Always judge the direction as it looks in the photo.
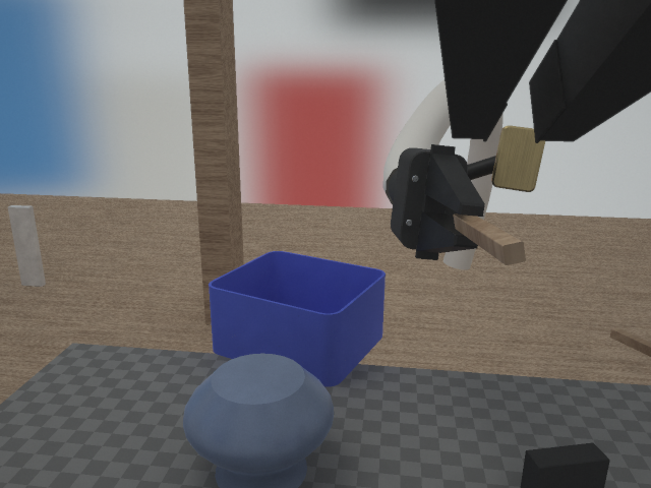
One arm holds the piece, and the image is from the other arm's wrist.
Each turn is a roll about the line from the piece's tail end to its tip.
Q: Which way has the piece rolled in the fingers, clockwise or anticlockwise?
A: anticlockwise
